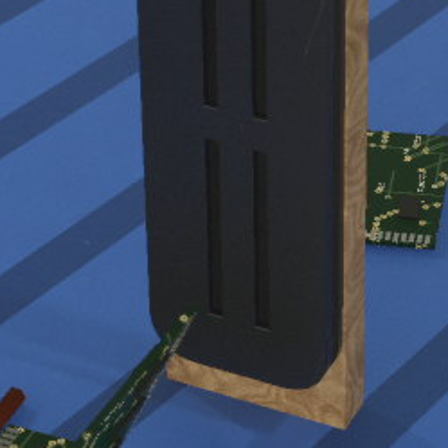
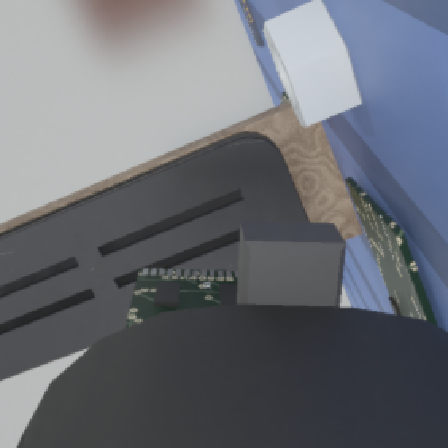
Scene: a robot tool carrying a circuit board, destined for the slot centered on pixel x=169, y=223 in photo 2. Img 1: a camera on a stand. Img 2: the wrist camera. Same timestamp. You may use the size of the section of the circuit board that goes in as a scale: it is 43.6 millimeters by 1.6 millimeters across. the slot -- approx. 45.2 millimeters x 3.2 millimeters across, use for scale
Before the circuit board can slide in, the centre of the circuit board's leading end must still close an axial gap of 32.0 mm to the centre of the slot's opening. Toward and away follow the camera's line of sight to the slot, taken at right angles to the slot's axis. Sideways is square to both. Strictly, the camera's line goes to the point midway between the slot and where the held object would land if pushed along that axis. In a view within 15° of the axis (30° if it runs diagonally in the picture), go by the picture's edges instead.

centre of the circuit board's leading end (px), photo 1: [158, 372]
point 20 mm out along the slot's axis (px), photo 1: [217, 293]
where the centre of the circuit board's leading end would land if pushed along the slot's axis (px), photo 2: [224, 228]
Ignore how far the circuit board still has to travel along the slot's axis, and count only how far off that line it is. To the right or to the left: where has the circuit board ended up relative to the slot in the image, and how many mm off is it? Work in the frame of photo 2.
To the right, 16.1 mm
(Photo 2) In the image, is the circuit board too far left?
No
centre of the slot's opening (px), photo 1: [260, 242]
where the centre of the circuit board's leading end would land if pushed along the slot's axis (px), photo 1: [229, 288]
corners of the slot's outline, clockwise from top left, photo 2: [98, 247], [239, 189], [243, 199], [102, 256]
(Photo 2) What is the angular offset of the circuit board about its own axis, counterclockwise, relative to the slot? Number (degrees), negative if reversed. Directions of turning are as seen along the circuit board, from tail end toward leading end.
-25
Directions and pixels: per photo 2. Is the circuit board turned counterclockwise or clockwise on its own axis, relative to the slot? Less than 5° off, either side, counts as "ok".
clockwise
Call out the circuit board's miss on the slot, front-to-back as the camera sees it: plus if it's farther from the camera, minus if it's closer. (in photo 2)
+1.0 mm
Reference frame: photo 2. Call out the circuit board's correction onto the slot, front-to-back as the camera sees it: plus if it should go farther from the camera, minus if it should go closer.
-1.0 mm
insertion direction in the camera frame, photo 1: [0.39, -0.43, 0.82]
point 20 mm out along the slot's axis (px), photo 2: [165, 249]
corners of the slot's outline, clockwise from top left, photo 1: [252, 150], [266, 153], [268, 330], [254, 326]
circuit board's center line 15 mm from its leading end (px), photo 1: [122, 415]
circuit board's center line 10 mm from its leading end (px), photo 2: [231, 291]
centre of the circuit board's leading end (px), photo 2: [229, 273]
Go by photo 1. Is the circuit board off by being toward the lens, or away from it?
Away from the lens, 16.0 mm.
